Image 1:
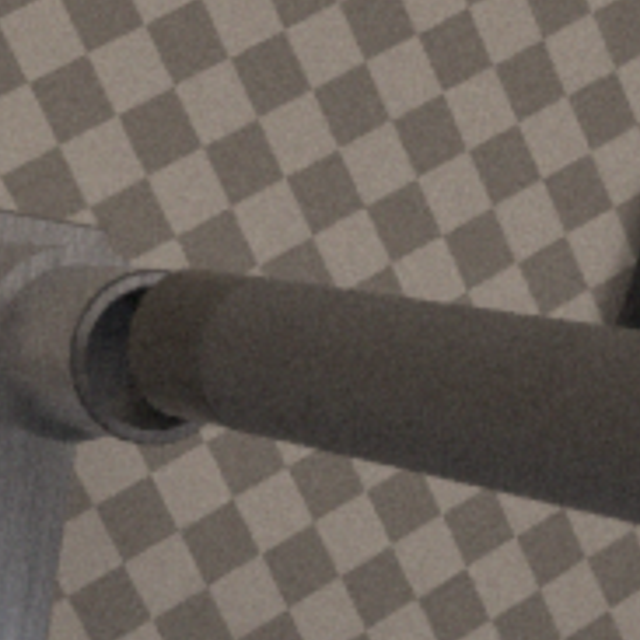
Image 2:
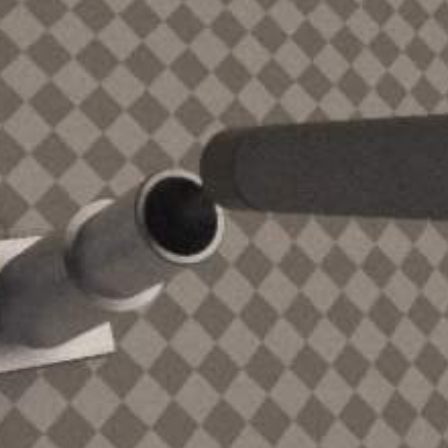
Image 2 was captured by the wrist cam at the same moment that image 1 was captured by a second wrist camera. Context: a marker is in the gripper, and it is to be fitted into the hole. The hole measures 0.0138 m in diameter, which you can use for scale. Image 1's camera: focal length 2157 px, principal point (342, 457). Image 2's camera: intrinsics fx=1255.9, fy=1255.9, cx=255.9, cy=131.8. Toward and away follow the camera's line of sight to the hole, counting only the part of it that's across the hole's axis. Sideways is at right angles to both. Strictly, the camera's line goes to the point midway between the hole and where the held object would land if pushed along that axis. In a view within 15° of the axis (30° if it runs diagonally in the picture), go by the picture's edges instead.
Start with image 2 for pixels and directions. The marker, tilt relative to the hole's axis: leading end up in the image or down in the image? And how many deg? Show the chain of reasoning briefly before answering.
Leading end at (232, 169)
30 mm back along its center line: (345, 168)
If it were straight, that would be at (338, 103)
The difference has a component of 58.6 px down in the image
At about 7.37 px/mm, that's 58.6 / 7.37 = 8.0 mm
Its tail end leans asin(8.0 / 30) = 15° that way, so its leading end points up in the image
So: Up, 15 degrees
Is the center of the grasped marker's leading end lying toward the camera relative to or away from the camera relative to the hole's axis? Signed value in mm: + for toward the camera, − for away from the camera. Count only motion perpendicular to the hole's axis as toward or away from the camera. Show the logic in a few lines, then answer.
Image 2: leading end at (232, 169), hole at (181, 215)
Image 1: leading end at (183, 341), hole at (156, 357)
Let g be the gap along the axis, d the offset away from image 2's camera, and s the offset downward in image 2
s ≈ -2.2 mm
In image 2 it looks 10.5 mm out along the axis: 0.52 g + 0.85 d + 0.01 s = 10.5
In image 1 it looks -1.8 mm across the axis (down is positive): -0.93 d - 0.38 s = -1.8
Solving: g = 15.6 mm, d = 2.8 mm
So: -2.8
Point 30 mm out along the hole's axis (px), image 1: (273, 378)
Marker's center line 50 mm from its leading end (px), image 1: (606, 420)
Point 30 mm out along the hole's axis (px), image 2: (274, 160)
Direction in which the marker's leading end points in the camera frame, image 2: [-0.53, 0.03, 0.85]
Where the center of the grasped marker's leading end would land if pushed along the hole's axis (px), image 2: (187, 197)
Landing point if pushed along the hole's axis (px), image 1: (128, 333)
